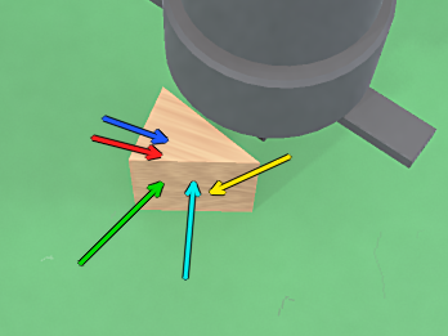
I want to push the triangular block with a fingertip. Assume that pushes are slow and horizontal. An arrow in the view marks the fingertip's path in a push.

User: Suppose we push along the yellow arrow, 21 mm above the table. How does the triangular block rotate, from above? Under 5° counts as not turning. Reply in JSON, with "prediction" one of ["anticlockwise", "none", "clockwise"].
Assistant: {"prediction": "clockwise"}
